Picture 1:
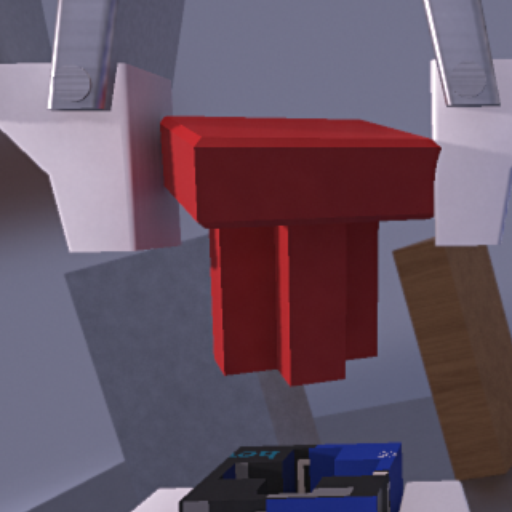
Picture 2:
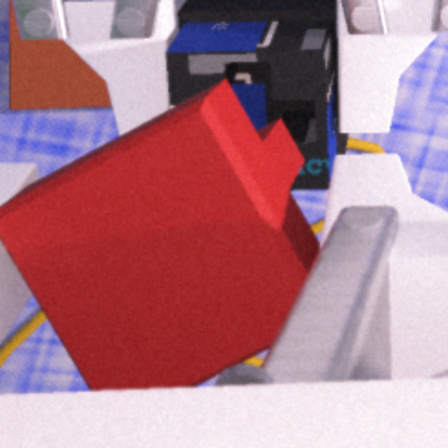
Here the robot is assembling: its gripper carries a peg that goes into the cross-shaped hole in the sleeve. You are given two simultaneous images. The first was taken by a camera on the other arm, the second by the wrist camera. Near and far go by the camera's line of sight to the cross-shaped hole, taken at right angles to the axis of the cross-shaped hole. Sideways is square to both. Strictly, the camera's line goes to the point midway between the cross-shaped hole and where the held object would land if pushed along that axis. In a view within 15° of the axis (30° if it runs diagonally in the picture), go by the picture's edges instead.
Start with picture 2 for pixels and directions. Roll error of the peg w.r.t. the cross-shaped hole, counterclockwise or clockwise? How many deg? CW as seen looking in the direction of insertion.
counterclockwise, 29°
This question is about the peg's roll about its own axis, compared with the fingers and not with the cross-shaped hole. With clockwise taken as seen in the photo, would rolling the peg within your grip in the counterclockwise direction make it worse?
Yes
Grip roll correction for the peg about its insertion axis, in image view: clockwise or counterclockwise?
clockwise
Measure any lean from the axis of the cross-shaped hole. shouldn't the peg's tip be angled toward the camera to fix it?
yes
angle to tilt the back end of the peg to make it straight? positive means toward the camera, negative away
-8°
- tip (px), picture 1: (297, 357)
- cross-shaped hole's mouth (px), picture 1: (301, 468)
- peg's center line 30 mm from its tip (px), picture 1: (294, 149)
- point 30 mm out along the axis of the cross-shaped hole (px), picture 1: (292, 265)
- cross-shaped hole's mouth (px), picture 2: (249, 122)
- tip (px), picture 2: (230, 172)
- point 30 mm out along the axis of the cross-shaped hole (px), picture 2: (212, 221)
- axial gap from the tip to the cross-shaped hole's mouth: 17 mm
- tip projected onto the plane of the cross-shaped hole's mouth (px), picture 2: (249, 122)
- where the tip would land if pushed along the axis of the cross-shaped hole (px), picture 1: (302, 468)
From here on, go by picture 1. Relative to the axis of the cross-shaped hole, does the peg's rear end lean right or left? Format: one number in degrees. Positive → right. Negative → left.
+1
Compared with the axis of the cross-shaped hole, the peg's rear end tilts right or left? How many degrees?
right, 1°
